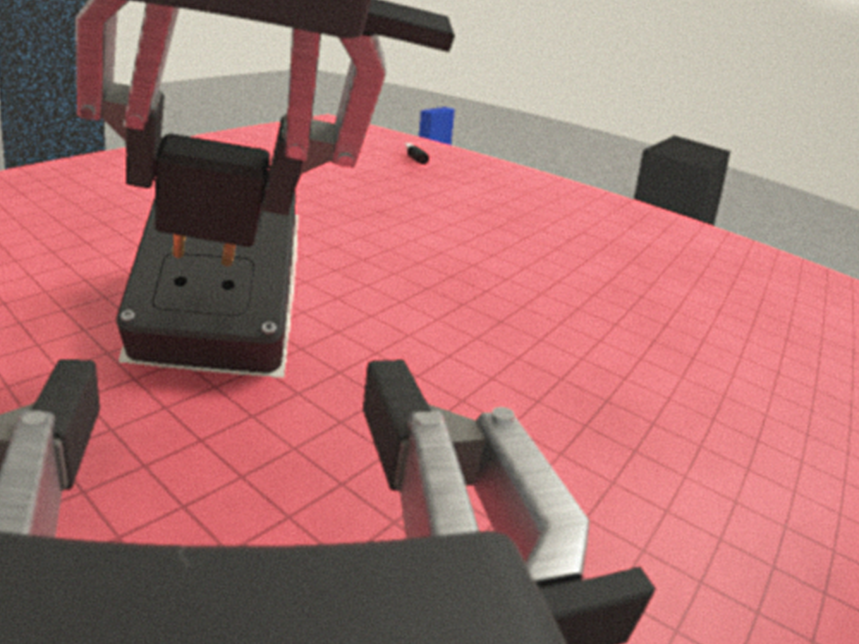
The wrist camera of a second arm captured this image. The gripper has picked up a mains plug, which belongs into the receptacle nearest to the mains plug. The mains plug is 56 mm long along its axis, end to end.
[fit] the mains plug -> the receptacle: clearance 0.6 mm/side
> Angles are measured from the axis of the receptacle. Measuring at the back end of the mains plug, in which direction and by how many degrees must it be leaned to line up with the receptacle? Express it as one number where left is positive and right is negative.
+8°
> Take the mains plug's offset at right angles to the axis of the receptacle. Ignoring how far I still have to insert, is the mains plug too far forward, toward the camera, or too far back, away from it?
It's too far back.
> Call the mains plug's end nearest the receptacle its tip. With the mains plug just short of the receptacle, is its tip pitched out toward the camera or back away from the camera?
Back away from the camera
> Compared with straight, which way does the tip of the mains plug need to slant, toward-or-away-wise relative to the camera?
Toward the camera
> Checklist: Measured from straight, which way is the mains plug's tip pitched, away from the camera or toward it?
The tip is pitched 5° away from the camera.
